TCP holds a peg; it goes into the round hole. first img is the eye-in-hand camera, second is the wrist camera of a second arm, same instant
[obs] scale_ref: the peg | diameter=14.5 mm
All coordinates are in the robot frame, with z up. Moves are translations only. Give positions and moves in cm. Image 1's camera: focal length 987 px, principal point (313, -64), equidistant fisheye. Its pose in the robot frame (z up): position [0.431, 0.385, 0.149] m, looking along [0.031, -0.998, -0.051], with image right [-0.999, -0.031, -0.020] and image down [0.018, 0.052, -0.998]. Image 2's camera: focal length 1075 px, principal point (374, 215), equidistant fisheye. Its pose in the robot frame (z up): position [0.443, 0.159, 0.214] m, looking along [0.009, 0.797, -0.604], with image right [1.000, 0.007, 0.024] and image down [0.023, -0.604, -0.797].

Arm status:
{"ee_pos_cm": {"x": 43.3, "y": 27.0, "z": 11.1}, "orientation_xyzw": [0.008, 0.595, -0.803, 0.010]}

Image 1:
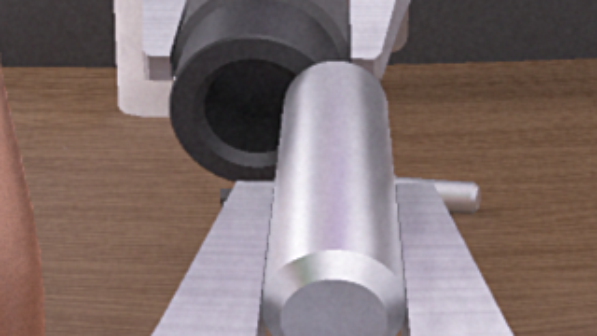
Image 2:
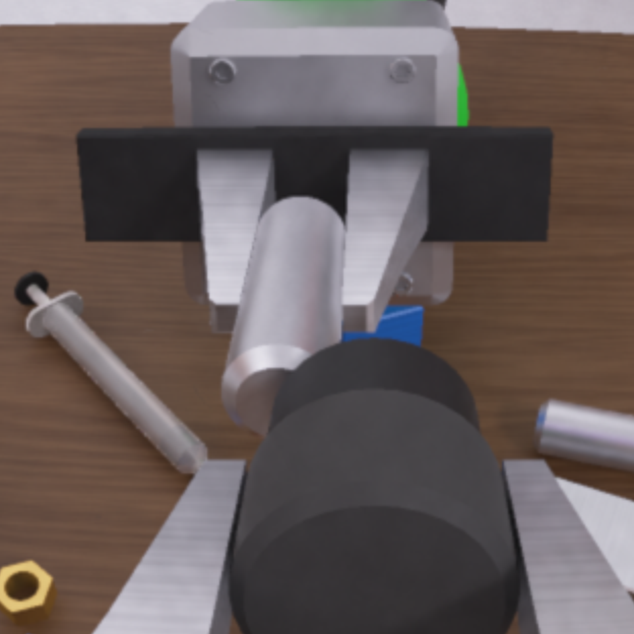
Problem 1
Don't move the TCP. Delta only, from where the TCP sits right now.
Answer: {"x": 0.0, "y": 0.0, "z": 0.0}
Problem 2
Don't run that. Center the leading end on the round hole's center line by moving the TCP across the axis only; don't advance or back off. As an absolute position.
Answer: {"x": 44.5, "y": 26.9, "z": 10.9}
